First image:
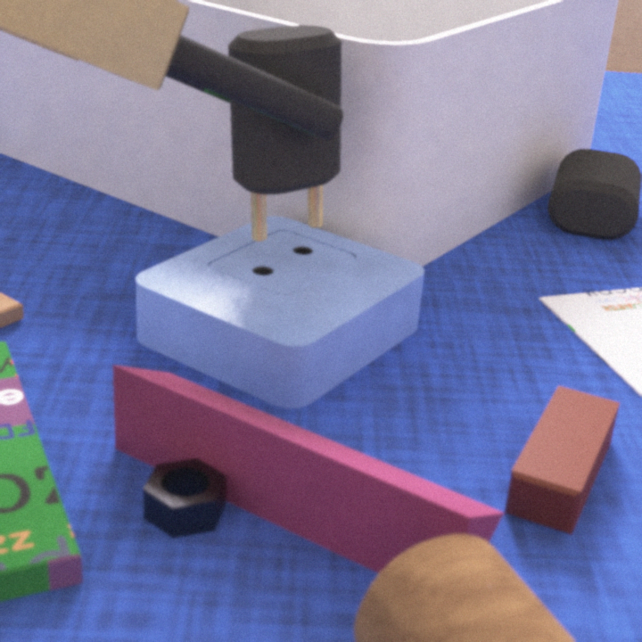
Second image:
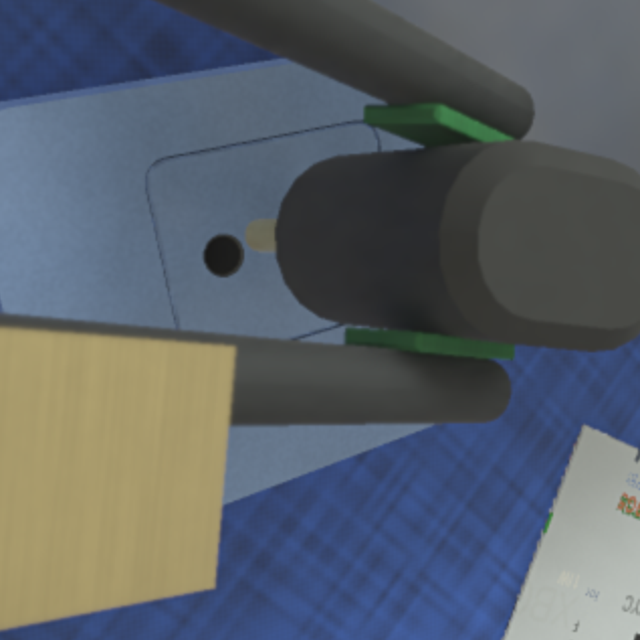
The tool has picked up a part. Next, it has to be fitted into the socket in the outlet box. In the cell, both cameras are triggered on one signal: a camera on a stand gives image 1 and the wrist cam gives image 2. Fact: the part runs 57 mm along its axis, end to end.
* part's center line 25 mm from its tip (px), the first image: [286, 148]
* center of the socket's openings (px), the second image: [284, 240]
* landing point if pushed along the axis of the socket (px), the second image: [292, 239]
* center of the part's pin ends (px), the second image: [321, 244]
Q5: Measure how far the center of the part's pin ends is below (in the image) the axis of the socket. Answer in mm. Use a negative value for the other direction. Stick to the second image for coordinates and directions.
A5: -0.3
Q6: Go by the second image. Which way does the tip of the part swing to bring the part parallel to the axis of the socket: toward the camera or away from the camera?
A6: toward
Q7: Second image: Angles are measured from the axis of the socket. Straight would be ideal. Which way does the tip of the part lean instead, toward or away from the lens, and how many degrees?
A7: Away from the lens, 2°
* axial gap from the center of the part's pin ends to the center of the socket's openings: 8.4 mm
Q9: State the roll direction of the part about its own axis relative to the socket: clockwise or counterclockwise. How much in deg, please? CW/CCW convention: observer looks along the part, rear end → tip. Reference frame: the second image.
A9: 20° clockwise
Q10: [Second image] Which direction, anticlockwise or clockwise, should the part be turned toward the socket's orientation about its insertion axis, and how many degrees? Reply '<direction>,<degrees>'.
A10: anticlockwise,20
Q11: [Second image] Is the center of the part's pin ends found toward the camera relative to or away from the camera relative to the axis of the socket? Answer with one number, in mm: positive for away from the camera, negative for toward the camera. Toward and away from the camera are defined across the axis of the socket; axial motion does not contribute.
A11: 1.2
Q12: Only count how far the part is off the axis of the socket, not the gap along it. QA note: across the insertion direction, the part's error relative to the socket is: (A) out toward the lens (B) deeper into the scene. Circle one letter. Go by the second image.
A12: B
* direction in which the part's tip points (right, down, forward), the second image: [-0.64, -0.07, 0.77]
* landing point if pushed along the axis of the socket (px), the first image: [286, 259]
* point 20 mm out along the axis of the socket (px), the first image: [286, 196]
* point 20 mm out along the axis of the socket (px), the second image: [356, 253]
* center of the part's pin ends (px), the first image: [287, 232]
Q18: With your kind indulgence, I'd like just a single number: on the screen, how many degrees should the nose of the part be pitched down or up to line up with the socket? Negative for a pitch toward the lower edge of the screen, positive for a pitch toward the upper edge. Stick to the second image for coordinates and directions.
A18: +4°
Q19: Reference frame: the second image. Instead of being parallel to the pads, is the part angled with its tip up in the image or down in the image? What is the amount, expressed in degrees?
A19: 2° up
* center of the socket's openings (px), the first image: [283, 260]
